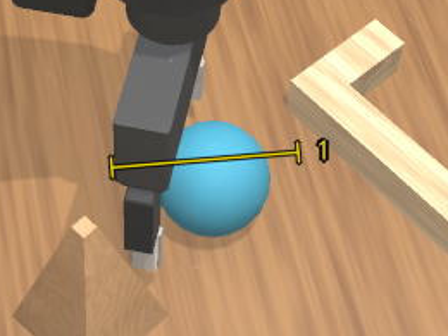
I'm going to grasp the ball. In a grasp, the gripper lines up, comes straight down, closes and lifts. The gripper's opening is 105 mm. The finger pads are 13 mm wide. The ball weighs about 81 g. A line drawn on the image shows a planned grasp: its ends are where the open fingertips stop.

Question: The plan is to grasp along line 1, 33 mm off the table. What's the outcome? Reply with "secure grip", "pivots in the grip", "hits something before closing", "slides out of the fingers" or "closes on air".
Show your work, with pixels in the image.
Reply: Open fingertips: (111, 167) and (298, 152)
Way in: clear.
The fingers overlap it by 30 mm from their tips.
Width at the pads: 62 mm
Once gripped, the pads press on it about 10° from head-on.
Weight: about 81 g
Center of mass: (212, 178), 12 mm horizontally from the middle of where it's gripped
The pads can hold that.
Answer: secure grip
